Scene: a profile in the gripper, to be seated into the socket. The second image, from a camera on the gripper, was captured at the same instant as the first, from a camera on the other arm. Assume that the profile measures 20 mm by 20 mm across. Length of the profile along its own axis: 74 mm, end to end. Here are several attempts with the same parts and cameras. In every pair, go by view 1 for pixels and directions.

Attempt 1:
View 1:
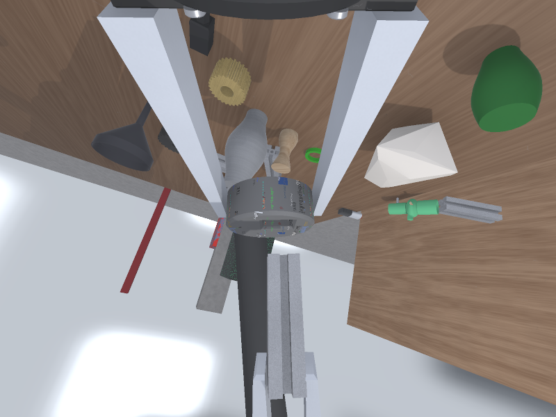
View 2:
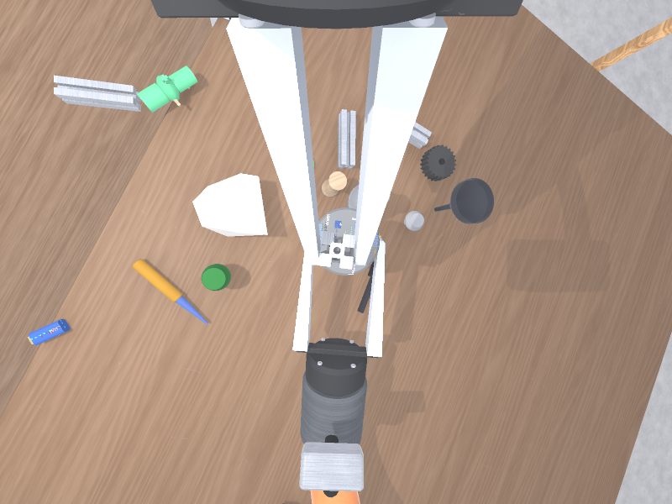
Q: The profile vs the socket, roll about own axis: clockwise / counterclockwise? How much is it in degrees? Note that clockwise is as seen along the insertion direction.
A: 2.8° clockwise
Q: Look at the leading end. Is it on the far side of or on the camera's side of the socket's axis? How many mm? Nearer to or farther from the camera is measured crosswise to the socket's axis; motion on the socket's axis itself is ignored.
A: 1 mm to the far side
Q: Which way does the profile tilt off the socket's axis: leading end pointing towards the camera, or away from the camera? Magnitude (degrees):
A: 0.7° towards
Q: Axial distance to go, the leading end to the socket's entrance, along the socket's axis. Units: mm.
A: 21 mm

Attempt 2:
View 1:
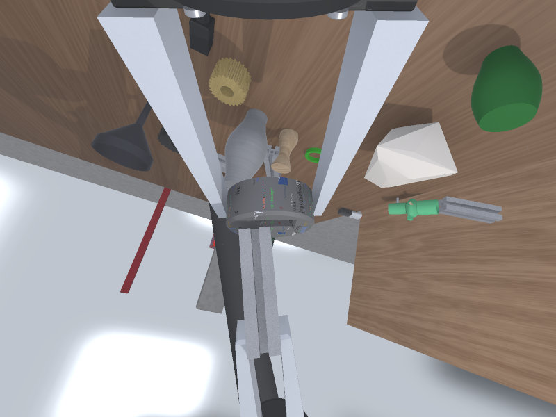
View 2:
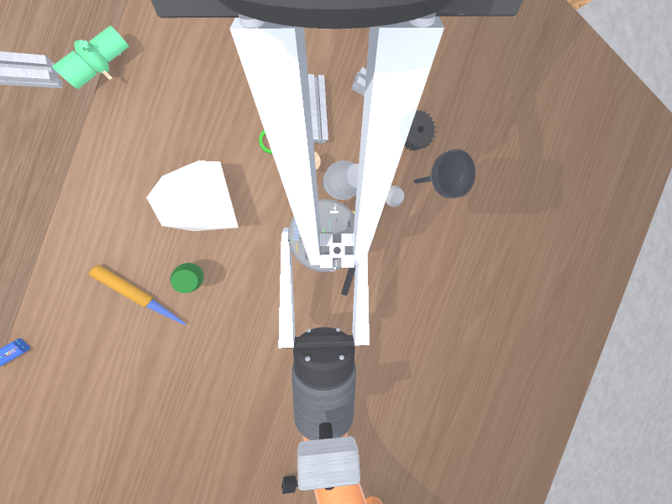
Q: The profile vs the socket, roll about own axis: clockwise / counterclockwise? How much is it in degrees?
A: 0.0°
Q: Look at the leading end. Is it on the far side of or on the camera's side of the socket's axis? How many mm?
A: 2 mm to the camera's side
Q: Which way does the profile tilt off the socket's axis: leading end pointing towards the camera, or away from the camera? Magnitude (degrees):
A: 8.5° towards
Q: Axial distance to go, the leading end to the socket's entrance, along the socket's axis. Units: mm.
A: 3 mm
